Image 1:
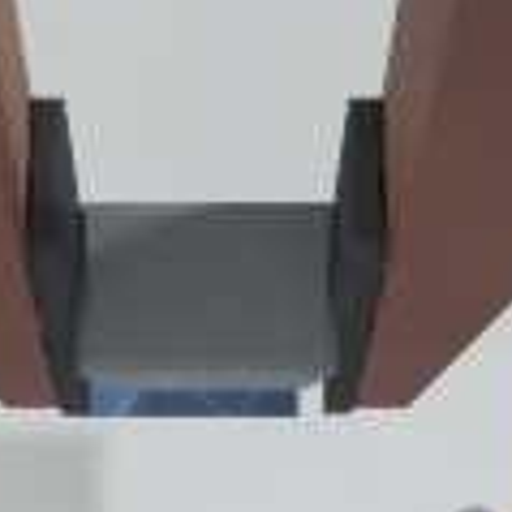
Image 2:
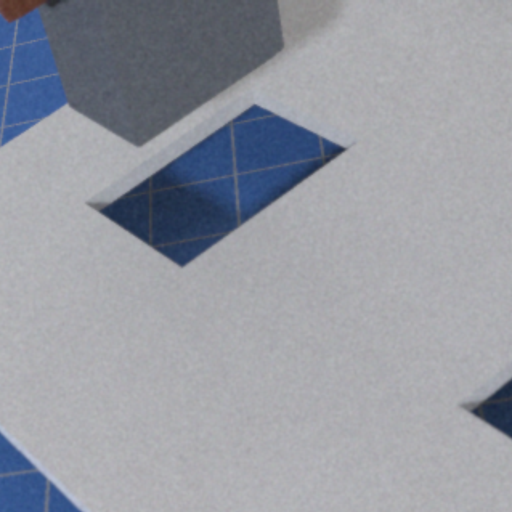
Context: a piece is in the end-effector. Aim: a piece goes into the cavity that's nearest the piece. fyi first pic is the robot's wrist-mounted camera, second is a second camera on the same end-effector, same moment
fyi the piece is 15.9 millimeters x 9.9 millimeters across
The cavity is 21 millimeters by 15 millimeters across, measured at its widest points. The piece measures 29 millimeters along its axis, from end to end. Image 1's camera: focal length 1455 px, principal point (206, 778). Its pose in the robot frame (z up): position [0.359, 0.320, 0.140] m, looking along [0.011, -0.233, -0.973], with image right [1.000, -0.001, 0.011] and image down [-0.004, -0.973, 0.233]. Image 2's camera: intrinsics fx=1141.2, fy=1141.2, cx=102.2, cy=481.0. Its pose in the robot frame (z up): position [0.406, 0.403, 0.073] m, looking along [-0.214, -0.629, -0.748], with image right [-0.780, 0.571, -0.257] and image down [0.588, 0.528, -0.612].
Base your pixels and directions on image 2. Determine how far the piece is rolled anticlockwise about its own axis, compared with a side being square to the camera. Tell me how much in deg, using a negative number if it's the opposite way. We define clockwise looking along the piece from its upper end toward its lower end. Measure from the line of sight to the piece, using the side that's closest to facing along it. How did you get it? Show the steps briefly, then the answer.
Across its lower end, its midline runs from (111, 129) to (240, 42)
Square to the camera, that would run from (95, 107) to (260, 62)
So it's rolled about 31° anticlockwise
So: 31

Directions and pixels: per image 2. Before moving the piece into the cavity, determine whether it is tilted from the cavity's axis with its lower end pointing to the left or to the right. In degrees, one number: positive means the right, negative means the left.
0

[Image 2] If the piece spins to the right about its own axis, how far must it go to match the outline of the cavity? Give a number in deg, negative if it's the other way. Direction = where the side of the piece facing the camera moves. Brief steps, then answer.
Across its lower end, its midline runs from (111, 129) to (240, 42)
Matched to the cavity, that would run from (111, 129) to (240, 42)
So it's rolled about 0°
So: 0
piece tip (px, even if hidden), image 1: (204, 325)
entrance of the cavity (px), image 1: (180, 328)
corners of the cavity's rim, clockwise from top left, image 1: (56, 235), (303, 235), (301, 417), (60, 417)
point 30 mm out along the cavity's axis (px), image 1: (177, 297)
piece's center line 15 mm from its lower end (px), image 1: (205, 308)
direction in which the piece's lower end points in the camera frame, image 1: [-0.01, -0.22, 0.97]
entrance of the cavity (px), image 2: (219, 171)
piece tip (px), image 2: (177, 85)
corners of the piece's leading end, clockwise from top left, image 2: (82, 112), (210, 28), (273, 57), (140, 146)
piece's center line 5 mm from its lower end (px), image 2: (164, 32)
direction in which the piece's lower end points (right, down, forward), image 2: [0.25, 0.61, 0.75]
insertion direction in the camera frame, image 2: [0.26, 0.61, 0.75]
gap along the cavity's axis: 10.1 mm
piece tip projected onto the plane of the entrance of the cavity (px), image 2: (199, 181)
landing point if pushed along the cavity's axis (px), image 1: (202, 334)

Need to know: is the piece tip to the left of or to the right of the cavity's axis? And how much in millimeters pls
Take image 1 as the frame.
2.0 mm right
